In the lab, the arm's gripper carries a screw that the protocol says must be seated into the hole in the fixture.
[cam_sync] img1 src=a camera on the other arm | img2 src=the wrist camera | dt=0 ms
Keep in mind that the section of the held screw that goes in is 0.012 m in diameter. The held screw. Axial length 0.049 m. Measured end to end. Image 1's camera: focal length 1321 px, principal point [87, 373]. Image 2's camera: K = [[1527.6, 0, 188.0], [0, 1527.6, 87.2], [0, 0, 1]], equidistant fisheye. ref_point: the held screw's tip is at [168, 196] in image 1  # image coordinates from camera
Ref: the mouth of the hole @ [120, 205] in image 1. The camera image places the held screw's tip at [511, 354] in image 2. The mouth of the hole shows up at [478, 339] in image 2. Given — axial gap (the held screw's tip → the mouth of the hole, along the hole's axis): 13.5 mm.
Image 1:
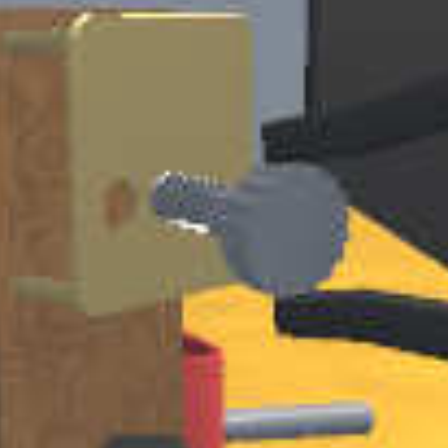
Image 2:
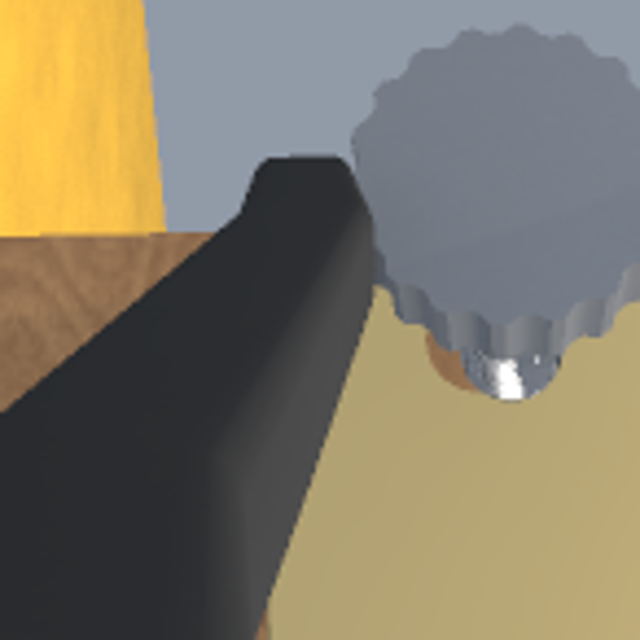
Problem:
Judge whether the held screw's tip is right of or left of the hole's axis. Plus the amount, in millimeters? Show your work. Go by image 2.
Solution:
Tip at [511, 354], hole at [478, 339]
Gap along the axis ≈ 13.5 mm
Pushed straight in, it lands at [500, 359]
Its miss has a component of 21.9 px right
Scale that way ≈ 8.01 px/mm
Offset = 21.9 / 8.01 = 2.7 mm
Final answer: right, 2.7 mm
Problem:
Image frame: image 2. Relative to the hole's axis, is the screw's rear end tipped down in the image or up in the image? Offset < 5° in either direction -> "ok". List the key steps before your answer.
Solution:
Tip at [511, 354]
30 mm back along its center line: [512, 253]
If it were straight, that would be at [544, 339]
The difference has a component of 87.5 px up in the image
At about 10.33 px/mm, that's 87.5 / 10.33 = 8.5 mm
Its rear end leans asin(8.5 / 30) = 16° that way, so its tip points down in the image
Final answer: up
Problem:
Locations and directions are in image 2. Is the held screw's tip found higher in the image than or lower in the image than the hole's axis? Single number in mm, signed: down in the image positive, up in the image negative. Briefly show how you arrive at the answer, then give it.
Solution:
Tip at [511, 354], hole at [478, 339]
Gap along the axis ≈ 13.5 mm
Pushed straight in, it lands at [500, 359]
Its miss has a component of 20.6 px down in the image
Scale that way ≈ 8.04 px/mm
Offset = 20.6 / 8.04 = 2.6 mm
Final answer: 2.6
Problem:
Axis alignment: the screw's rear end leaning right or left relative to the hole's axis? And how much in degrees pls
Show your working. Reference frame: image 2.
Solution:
Tip at [511, 354]
30 mm back along its center line: [512, 253]
If it were straight, that would be at [544, 339]
The difference has a component of 28.3 px left
At about 10.24 px/mm, that's 28.3 / 10.24 = 2.8 mm
Its rear end leans asin(2.8 / 30) = 5° that way, so its tip points right
Final answer: left, 5°
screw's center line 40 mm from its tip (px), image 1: [272, 225]
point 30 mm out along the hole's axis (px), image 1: [216, 212]
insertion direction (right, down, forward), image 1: [-0.74, -0.13, 0.66]
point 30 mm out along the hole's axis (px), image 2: [501, 323]
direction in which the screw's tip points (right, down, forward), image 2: [0.19, 0.48, 0.85]
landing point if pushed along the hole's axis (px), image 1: [126, 193]
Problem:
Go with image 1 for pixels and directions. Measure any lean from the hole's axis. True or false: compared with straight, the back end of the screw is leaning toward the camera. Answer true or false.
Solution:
true
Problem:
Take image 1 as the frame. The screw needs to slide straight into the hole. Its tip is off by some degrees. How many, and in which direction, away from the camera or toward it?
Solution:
16 degrees, away from the camera.
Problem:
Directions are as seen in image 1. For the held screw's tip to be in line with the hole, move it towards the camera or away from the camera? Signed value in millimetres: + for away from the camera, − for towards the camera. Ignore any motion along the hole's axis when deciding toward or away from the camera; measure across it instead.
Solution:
-2.2
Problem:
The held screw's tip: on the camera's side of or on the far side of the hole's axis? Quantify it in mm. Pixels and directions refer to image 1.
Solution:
far side, 2.2 mm
